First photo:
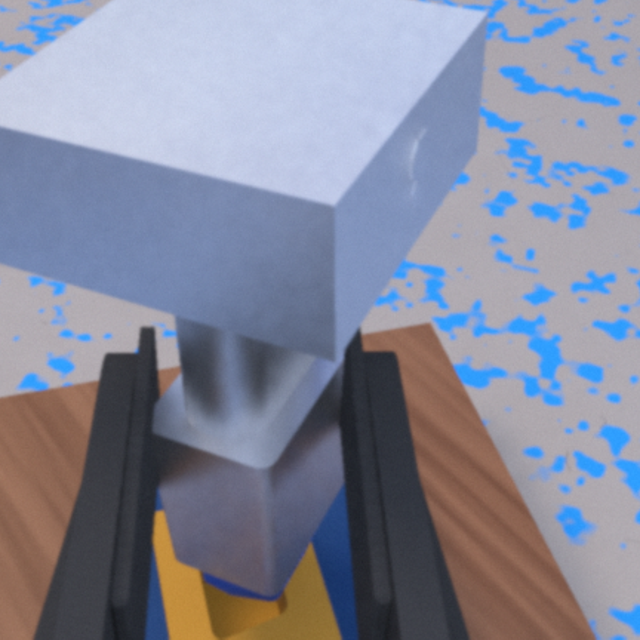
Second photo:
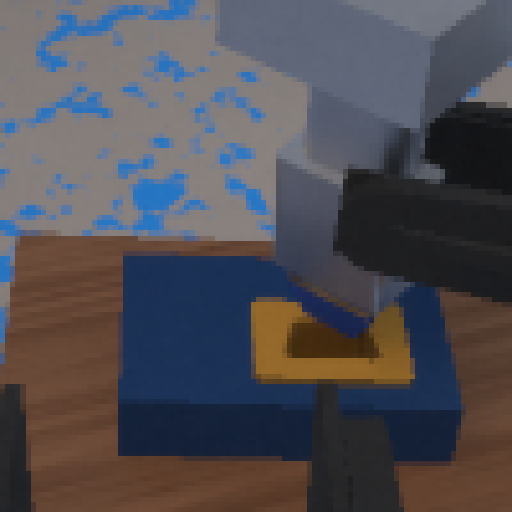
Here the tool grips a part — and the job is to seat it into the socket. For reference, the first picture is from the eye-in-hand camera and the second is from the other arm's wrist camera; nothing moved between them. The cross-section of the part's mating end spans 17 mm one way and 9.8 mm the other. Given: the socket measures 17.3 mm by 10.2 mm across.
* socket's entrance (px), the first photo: [240, 577]
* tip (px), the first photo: [268, 568]
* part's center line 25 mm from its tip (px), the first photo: [259, 429]
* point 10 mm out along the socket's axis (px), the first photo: [236, 527]
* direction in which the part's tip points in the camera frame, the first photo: [0.04, 0.80, 0.60]
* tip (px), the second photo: [338, 316]
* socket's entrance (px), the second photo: [330, 339]
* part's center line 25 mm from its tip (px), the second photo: [354, 204]
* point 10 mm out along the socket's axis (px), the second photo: [336, 296]
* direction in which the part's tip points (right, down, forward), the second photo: [-0.05, 0.76, 0.65]
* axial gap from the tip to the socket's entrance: 2.5 mm
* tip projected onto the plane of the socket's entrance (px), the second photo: [336, 326]
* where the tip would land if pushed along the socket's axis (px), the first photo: [268, 580]
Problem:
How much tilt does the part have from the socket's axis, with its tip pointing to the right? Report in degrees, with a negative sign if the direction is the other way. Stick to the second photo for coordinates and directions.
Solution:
0
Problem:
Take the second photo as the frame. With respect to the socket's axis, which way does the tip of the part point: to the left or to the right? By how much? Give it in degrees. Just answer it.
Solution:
0°
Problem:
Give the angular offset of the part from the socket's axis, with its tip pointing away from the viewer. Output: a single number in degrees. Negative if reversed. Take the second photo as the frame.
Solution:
0
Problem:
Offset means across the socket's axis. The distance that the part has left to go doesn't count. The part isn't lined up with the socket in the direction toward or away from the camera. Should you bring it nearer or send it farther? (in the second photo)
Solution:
Nearer
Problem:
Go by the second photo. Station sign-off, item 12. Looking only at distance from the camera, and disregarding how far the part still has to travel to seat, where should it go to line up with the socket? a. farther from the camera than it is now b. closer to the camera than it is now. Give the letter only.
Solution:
b
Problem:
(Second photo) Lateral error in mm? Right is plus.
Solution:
0.7 mm
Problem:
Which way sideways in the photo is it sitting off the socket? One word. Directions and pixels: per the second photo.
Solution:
right
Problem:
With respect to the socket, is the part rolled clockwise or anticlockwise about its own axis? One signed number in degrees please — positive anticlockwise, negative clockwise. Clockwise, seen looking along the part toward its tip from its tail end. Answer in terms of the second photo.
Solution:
-39
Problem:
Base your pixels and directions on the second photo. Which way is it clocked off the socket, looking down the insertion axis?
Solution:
Clockwise
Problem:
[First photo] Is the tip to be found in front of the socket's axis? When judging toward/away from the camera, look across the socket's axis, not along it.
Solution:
yes
